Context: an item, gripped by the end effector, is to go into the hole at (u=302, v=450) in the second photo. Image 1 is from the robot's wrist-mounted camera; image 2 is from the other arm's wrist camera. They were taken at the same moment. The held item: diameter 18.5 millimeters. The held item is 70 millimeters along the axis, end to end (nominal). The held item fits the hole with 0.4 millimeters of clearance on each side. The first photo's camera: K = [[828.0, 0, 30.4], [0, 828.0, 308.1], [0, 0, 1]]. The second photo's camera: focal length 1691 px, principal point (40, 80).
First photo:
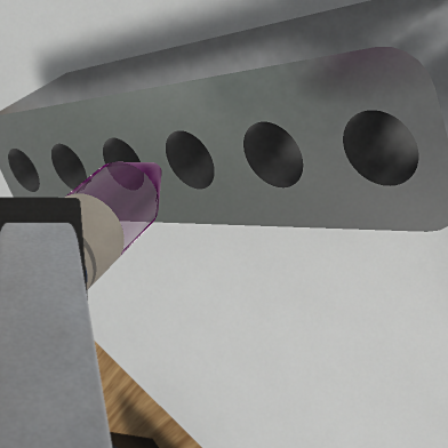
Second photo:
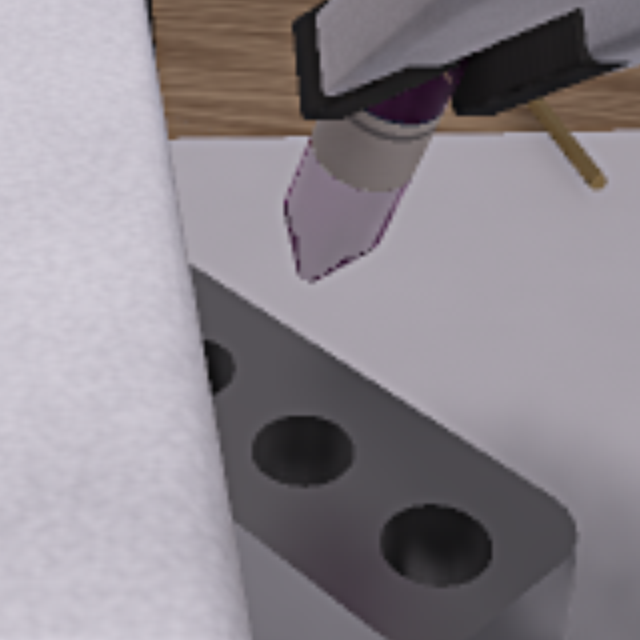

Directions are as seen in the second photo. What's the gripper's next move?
Tilt the item's tail end 16° to the left and 14° further from the camera, pivoting on its tip. Shift the item 2 mm to the left and 15 mm nearer to the camera. Then guide it straight in.
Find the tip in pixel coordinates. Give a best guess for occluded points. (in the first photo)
(153, 170)
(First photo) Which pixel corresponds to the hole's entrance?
(272, 155)
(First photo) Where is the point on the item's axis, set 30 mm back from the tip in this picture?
(97, 221)
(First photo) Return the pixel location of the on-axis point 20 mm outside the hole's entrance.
(222, 191)
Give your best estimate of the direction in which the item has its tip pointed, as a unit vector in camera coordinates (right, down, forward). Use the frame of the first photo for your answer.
[0.53, -0.51, 0.68]
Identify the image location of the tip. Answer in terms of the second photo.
(308, 272)
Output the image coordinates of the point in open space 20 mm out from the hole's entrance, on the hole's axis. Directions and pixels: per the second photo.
(300, 368)
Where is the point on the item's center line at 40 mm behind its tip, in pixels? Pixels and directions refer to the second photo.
(372, 130)
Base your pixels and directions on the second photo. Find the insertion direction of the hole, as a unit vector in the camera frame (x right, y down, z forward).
[0.10, 0.86, 0.51]
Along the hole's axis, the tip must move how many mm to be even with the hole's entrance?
31 mm
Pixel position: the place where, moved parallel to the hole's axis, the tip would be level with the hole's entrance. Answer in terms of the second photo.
(311, 397)
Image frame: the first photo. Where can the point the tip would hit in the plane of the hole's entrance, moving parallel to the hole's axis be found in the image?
(232, 117)
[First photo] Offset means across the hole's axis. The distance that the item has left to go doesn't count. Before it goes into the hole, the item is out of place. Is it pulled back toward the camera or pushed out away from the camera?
Pushed out
